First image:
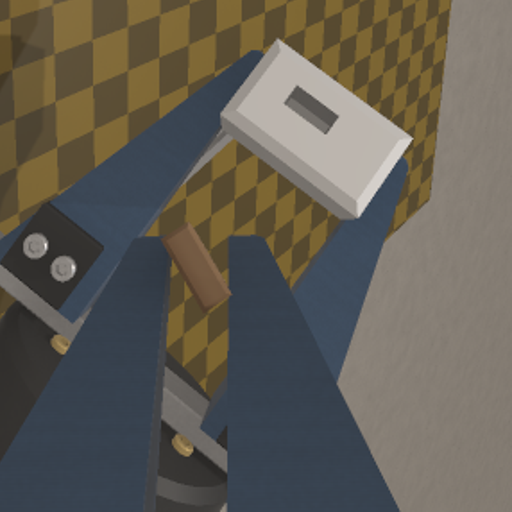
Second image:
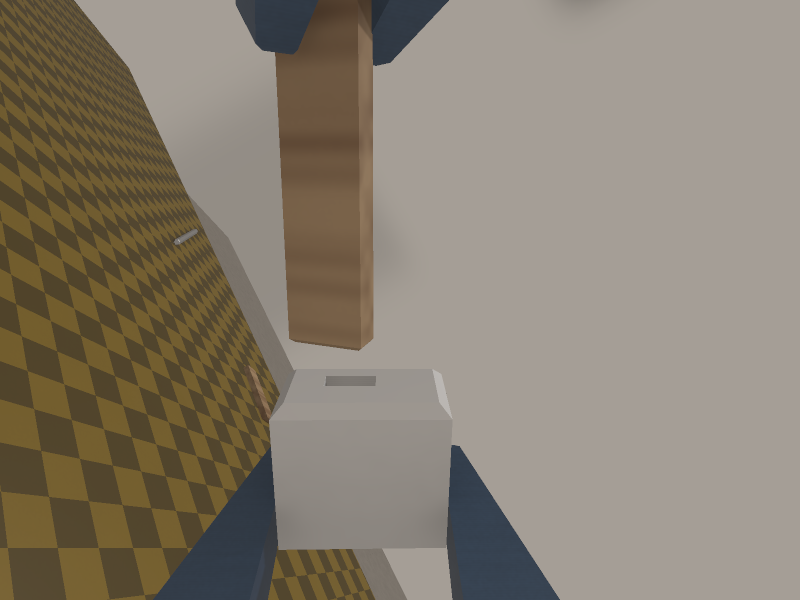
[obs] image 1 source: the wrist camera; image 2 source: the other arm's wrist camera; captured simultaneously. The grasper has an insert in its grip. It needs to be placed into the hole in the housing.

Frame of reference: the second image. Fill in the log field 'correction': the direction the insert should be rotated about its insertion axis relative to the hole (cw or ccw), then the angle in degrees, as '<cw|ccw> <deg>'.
ccw 21

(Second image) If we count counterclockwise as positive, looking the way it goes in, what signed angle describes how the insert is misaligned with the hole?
-21°

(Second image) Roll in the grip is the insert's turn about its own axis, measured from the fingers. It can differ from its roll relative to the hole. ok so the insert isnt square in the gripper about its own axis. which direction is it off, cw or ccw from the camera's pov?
ccw

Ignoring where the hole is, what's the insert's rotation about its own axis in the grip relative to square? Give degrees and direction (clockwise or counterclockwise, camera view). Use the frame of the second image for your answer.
32° counterclockwise

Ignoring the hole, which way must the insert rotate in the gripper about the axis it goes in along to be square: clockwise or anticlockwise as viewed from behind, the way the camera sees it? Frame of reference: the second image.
clockwise

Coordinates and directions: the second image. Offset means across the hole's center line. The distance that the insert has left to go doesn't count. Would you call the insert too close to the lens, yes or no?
Yes

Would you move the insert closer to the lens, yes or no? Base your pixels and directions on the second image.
No

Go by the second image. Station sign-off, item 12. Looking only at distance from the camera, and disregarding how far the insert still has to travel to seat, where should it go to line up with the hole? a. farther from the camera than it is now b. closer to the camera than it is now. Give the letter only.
a

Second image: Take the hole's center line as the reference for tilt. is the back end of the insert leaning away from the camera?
yes

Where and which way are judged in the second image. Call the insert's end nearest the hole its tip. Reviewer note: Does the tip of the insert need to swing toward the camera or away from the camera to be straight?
The tip needs to swing 2° away from the camera.

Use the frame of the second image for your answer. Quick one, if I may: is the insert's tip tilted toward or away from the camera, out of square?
Toward

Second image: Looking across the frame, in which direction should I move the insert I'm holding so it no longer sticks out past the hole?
To the right.

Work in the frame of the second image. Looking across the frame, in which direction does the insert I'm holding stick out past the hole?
To the left.
